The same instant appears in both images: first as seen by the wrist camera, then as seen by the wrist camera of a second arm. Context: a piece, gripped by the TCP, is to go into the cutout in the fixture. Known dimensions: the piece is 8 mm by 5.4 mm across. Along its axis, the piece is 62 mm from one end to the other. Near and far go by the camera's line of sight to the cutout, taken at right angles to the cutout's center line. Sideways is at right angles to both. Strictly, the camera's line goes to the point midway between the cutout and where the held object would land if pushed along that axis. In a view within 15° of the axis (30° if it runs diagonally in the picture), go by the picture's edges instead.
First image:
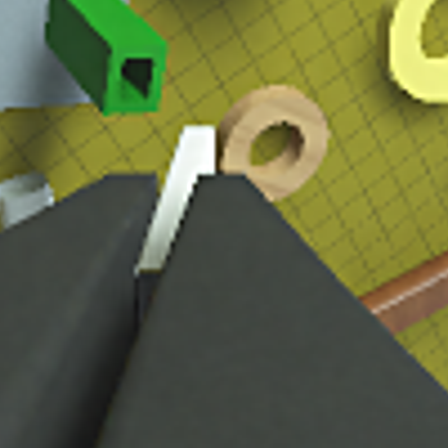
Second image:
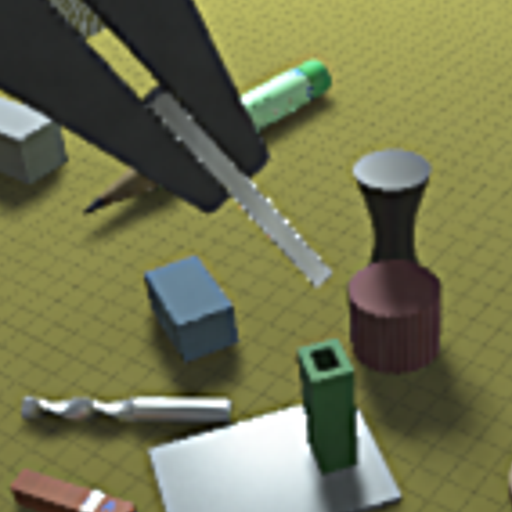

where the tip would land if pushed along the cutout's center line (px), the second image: (326, 359)
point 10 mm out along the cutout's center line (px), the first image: (156, 103)
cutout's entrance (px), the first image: (135, 80)
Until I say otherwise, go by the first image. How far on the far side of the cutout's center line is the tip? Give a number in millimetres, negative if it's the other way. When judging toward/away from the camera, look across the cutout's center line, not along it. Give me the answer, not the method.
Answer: 0.4
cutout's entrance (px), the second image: (325, 359)
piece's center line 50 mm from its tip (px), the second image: (188, 131)
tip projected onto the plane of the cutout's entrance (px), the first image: (136, 81)
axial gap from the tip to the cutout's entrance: 27.5 mm
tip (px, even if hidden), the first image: (198, 150)
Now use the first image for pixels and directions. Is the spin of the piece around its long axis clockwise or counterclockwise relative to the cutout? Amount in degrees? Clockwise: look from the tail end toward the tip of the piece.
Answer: Can't tell exactly from this view: somewhere between 8.0° clockwise and 22.0° counterclockwise. A closer look or another angle would help.
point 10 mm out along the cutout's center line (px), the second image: (322, 330)
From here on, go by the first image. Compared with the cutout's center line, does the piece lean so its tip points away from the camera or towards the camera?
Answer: away
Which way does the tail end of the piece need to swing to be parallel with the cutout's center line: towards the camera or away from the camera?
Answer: away
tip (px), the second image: (319, 275)
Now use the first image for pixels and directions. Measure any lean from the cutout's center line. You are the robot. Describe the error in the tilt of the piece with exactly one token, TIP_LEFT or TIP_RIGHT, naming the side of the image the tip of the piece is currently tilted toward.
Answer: TIP_RIGHT
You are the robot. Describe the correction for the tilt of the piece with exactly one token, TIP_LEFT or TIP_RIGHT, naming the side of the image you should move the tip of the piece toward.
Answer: TIP_LEFT
